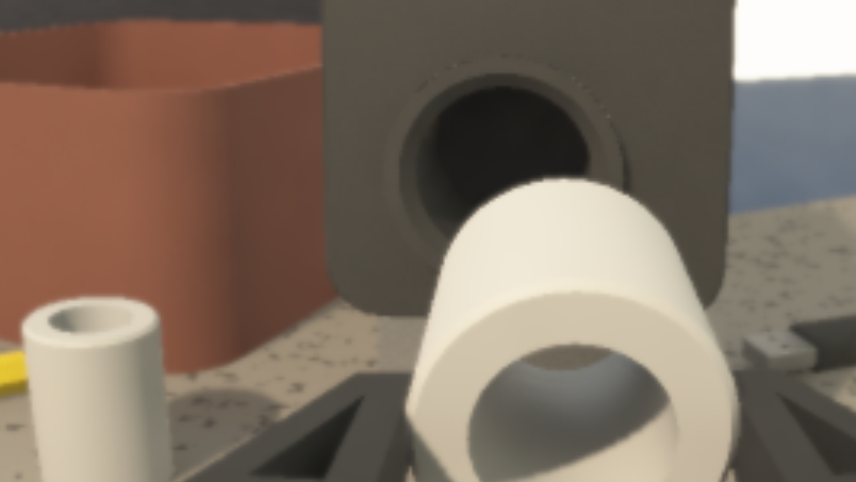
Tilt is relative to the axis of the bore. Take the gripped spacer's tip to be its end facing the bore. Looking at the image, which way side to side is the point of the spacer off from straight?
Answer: Left
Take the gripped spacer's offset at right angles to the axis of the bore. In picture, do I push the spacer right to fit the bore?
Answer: No
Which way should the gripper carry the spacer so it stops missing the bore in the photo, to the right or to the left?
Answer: It should carry it to the left.
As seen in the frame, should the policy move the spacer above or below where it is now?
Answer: Above
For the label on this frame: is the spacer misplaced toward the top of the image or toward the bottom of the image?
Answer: Bottom
